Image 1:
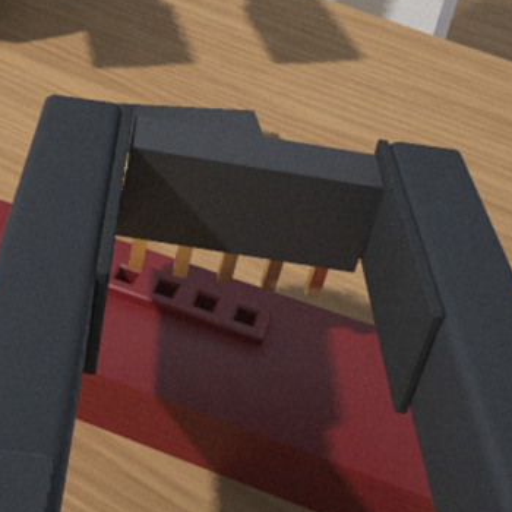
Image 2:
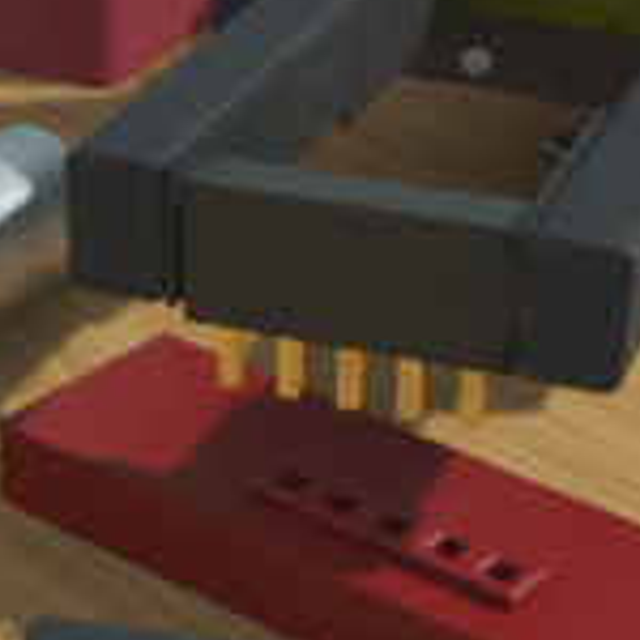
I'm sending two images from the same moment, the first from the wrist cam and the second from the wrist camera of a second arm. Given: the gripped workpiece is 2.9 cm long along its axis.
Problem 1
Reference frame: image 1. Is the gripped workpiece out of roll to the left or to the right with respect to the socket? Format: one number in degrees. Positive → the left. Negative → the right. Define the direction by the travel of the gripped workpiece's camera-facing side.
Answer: -17

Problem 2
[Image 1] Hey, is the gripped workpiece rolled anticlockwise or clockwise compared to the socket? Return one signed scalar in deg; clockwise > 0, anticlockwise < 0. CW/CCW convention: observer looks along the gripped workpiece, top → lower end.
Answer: -17

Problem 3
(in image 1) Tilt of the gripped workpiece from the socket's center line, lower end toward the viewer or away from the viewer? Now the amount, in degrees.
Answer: 2 degrees away

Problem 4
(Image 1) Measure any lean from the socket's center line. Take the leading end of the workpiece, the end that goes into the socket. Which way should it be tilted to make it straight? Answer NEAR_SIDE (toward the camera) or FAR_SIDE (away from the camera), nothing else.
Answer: NEAR_SIDE

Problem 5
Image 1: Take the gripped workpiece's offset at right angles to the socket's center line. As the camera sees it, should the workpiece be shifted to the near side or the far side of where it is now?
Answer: the far side

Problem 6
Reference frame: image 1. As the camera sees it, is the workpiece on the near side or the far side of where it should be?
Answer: the near side

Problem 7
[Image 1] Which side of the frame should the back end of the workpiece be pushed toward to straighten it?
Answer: Left

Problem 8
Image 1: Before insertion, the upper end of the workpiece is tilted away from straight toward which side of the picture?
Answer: Right

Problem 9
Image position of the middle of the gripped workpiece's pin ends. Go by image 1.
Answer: (223, 278)

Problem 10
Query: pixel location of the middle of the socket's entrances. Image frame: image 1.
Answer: (165, 287)

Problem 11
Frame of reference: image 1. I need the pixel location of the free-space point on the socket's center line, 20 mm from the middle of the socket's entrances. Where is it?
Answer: (180, 204)

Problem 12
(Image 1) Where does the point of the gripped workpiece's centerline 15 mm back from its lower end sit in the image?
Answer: (241, 214)

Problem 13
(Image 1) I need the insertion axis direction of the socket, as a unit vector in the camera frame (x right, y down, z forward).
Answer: [-0.14, 0.87, 0.48]

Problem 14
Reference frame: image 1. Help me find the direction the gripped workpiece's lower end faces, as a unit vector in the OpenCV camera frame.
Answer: [-0.17, 0.85, 0.50]

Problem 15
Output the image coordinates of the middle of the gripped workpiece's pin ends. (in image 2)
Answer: (348, 403)

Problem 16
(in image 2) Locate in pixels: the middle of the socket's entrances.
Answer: (394, 522)

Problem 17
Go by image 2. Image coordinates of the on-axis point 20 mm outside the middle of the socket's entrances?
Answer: (403, 381)

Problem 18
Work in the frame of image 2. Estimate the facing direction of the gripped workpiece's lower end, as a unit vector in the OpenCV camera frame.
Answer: [-0.02, 0.85, 0.52]

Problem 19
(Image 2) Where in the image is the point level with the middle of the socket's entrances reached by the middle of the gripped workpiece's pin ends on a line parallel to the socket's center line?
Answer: (345, 476)

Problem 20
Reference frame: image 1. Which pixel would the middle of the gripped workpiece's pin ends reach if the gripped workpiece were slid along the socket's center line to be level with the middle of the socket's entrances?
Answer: (214, 323)
